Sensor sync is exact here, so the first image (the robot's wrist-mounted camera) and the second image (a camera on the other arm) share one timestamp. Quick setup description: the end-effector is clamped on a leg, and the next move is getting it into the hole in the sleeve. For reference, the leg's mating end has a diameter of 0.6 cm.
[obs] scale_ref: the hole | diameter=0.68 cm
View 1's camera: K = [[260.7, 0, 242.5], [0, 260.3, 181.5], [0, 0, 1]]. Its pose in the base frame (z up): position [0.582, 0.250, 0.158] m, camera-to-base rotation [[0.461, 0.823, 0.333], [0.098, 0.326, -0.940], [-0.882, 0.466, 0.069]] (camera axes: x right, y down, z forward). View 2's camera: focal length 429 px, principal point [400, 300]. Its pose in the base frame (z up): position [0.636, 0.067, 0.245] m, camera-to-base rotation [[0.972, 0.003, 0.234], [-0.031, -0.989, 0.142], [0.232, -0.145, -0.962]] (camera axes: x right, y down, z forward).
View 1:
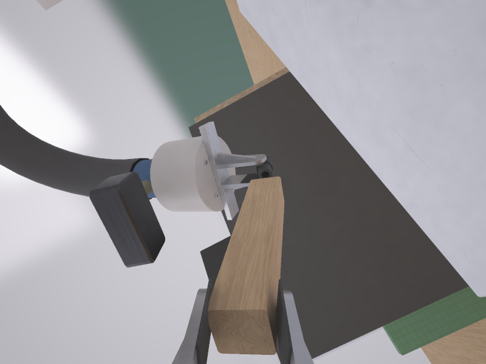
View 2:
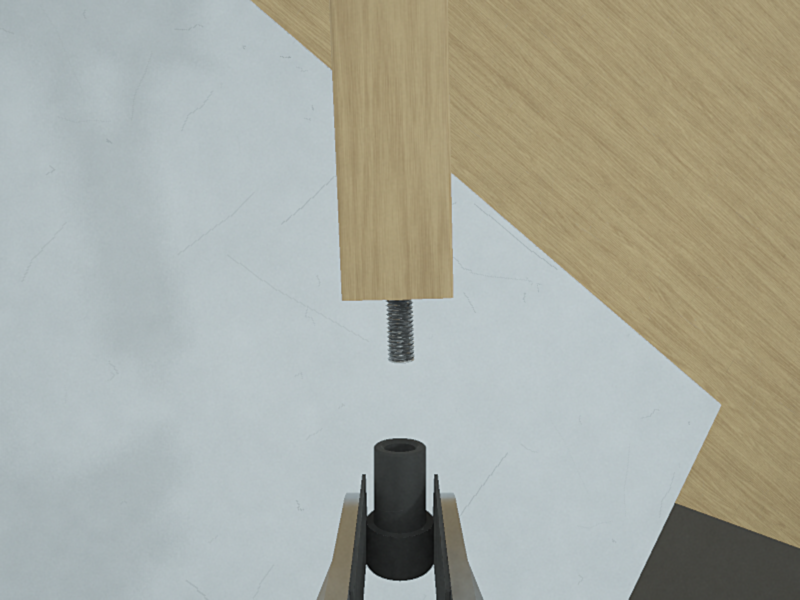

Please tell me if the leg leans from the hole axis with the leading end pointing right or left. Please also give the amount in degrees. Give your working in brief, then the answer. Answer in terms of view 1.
Leading end at [268, 183]
50 mm back along its center line: [262, 217]
If it were straight, that would be at [275, 217]
The difference has a component of 12.3 px left
At about 1.73 px/mm, that's 12.3 / 1.73 = 7.1 mm
Its rear end leans asin(7.1 / 50) = 8° that way, so its leading end points right
So: right, 8°
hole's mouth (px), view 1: [265, 175]
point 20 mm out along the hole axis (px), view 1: [267, 185]
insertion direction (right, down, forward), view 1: [0.02, -0.39, 0.92]
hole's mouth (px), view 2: [400, 445]
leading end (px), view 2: [401, 360]
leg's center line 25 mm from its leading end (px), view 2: [397, 243]
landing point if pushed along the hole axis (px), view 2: [401, 443]
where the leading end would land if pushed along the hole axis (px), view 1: [267, 175]
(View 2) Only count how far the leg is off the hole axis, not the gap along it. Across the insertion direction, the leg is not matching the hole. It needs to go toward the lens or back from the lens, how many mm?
Toward the lens, 1.3 mm.
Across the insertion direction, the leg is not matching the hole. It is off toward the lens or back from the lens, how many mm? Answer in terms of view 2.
Back from the lens, 1.3 mm.
